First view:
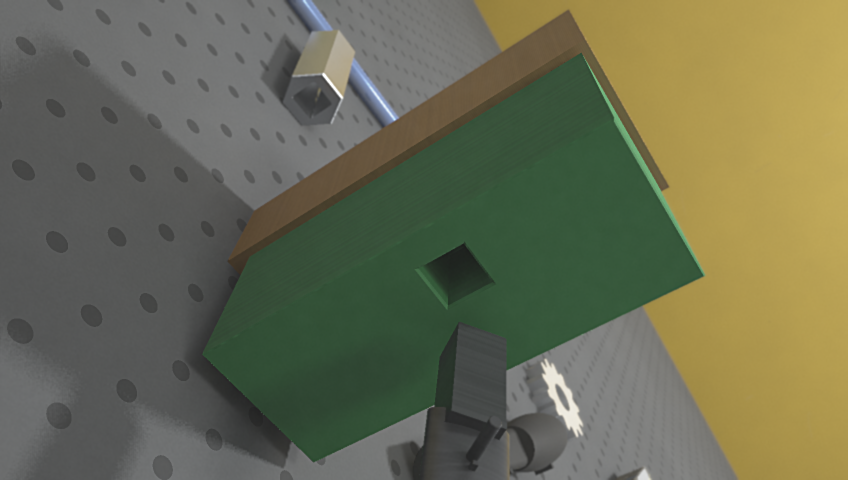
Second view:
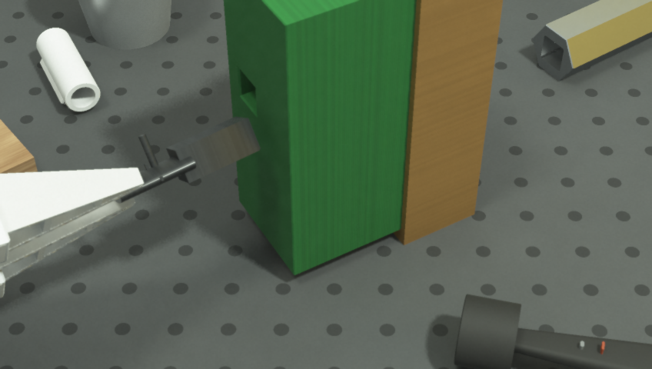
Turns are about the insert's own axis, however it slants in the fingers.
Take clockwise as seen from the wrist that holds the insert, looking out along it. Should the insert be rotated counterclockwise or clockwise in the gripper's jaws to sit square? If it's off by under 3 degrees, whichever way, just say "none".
counterclockwise

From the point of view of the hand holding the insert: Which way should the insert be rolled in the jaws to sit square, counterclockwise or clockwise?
counterclockwise

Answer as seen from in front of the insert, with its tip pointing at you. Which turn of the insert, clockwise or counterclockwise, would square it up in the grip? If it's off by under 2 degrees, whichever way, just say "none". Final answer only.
clockwise

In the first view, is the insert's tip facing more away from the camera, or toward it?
away

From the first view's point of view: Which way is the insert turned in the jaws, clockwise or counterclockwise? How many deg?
clockwise, 24 degrees
